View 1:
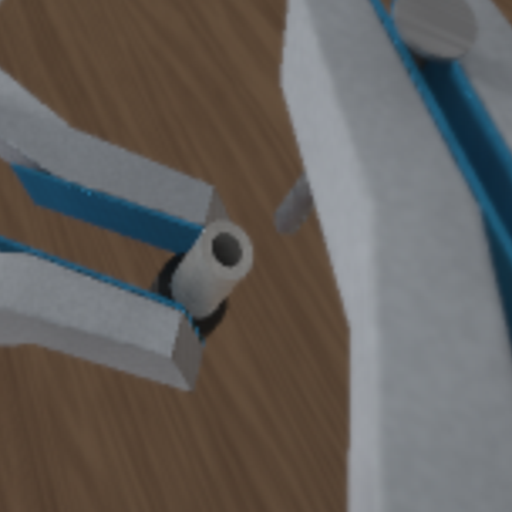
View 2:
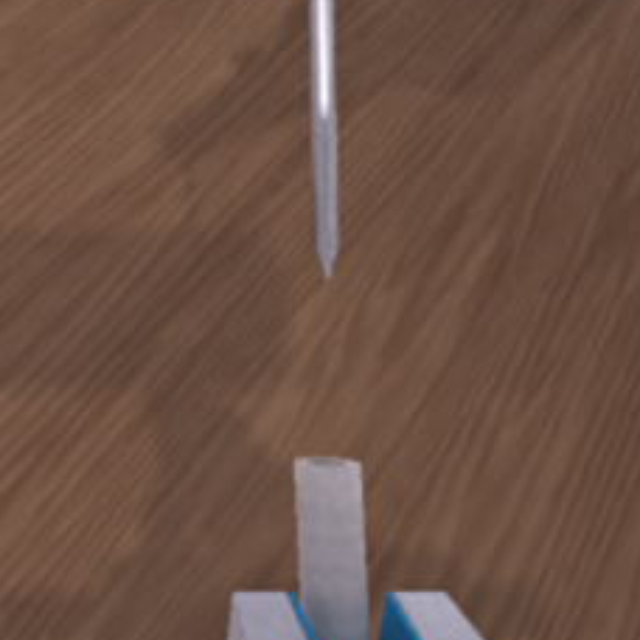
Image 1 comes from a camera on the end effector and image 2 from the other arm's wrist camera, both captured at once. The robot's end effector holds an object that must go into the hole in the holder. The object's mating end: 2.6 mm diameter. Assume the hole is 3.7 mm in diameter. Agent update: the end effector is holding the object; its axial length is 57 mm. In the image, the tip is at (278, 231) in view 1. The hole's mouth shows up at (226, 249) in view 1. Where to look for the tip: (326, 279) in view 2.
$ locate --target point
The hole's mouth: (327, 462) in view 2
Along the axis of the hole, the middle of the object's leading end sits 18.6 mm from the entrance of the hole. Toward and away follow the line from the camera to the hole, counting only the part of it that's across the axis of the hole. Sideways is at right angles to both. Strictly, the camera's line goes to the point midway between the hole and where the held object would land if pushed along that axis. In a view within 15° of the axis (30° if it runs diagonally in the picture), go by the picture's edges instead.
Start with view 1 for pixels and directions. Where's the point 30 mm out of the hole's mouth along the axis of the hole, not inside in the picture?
(287, 173)
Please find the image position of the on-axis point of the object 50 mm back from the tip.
(409, 55)
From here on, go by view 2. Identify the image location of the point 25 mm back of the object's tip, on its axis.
(321, 48)
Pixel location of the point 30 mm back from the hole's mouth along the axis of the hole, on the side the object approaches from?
(313, 170)
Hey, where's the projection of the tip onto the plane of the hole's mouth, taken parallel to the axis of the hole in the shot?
(335, 458)
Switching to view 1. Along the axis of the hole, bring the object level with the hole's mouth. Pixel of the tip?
(241, 273)
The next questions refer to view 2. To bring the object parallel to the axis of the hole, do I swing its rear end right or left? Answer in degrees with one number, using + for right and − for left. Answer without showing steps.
-1
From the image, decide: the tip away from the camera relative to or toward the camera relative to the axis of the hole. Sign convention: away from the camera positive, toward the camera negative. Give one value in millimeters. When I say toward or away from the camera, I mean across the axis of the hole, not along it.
2.7
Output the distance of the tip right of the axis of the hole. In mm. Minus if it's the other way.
0.8
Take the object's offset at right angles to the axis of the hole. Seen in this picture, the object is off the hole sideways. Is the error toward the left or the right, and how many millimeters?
Toward the right, 0.8 mm
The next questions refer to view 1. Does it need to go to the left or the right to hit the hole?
left
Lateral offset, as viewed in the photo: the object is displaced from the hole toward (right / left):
Right
